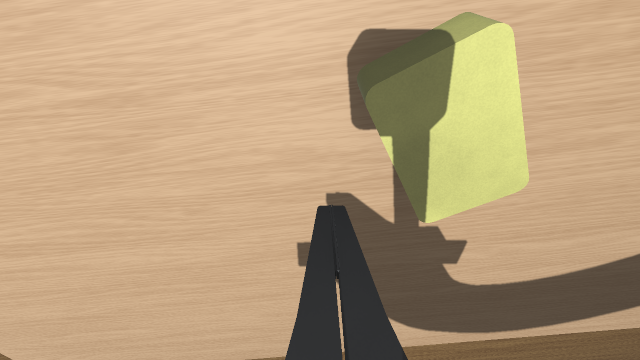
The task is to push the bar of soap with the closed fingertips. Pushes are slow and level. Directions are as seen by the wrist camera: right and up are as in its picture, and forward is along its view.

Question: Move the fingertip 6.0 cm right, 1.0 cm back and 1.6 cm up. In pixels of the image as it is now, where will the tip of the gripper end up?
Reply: (456, 177)

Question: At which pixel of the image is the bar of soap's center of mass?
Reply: (445, 132)

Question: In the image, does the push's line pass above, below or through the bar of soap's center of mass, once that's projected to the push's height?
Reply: Below it

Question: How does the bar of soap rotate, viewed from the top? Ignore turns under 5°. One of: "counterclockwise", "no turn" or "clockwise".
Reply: counterclockwise

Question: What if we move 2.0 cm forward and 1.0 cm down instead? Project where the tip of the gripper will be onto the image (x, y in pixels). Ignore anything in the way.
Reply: (329, 222)
